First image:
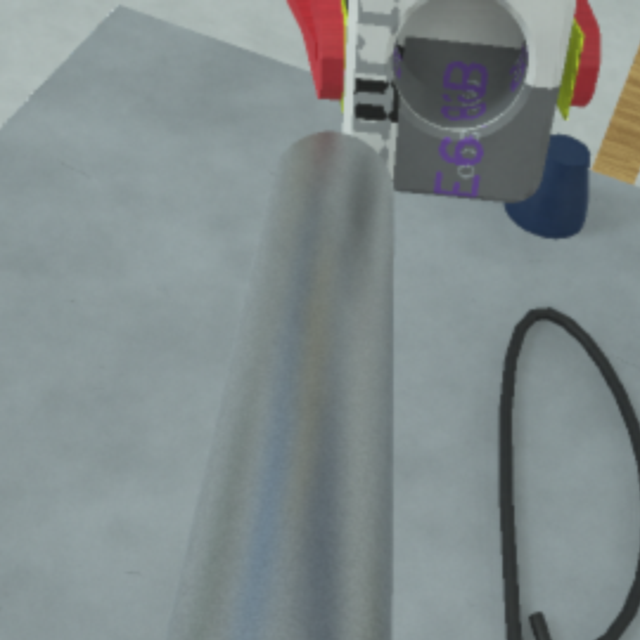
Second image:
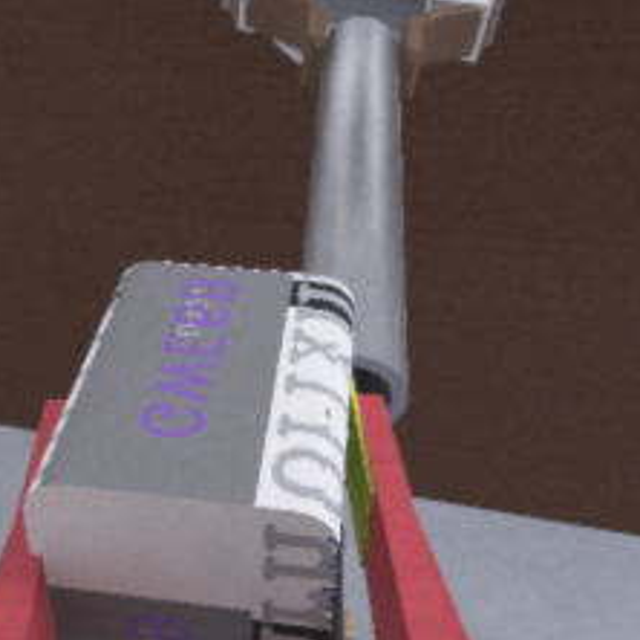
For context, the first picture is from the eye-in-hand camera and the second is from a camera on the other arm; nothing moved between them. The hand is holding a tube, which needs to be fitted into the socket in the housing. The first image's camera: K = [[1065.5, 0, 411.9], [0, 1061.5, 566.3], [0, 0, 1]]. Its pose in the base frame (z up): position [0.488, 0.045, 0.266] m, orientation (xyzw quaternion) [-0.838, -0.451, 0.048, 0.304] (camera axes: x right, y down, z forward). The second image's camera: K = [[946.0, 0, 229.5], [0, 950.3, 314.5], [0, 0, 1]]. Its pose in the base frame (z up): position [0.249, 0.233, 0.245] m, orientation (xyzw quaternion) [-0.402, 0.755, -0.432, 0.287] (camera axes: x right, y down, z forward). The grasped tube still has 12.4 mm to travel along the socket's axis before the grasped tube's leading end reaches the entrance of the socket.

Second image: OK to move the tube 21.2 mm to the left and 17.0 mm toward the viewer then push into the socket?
No. Swing the tube's back end 2 degrees to the right and 7 degrees away from the viewer, pivoting on its tip. Then make that move, and slide it straight in.

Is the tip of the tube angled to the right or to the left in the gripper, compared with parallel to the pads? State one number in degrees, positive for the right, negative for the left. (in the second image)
0
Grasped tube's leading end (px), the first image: (332, 194)
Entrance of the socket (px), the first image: (460, 67)
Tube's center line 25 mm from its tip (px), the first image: (325, 256)
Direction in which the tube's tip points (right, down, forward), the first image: [-0.01, -0.66, 0.76]
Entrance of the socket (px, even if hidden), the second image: (231, 346)
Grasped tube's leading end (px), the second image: (348, 396)
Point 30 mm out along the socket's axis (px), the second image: (254, 250)
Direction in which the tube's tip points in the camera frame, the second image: [-0.12, 0.68, -0.73]
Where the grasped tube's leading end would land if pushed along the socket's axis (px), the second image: (345, 442)
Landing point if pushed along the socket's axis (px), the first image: (338, 159)

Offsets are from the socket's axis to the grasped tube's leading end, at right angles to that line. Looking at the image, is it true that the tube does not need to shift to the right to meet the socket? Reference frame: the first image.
No

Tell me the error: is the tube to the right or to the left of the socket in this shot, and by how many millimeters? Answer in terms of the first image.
To the left, 19.8 millimeters
